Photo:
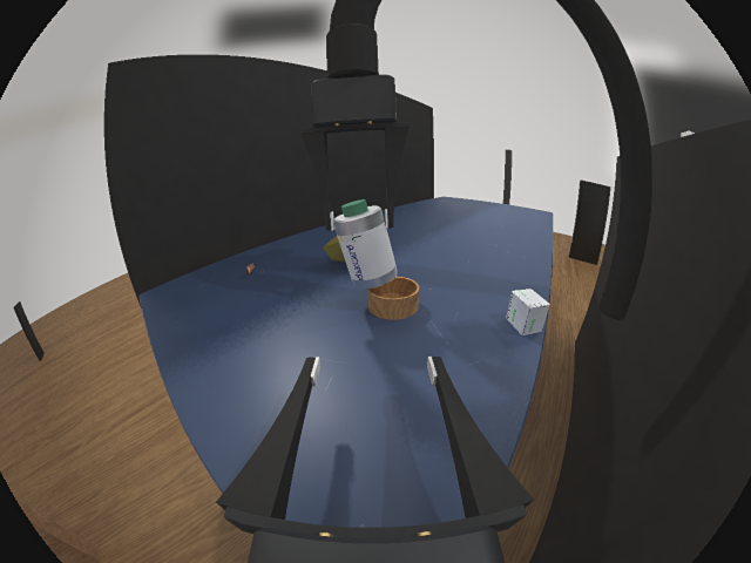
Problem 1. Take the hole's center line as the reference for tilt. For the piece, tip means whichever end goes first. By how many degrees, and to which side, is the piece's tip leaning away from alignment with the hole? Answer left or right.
13 degrees, right
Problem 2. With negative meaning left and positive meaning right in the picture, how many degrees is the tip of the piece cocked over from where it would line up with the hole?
13°
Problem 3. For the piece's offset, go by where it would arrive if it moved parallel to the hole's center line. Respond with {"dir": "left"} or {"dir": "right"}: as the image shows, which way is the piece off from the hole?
{"dir": "left"}
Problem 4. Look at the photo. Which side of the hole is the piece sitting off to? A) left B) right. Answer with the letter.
A
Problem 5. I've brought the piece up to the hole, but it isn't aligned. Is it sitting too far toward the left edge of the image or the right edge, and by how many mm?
The left edge, 21.9 mm
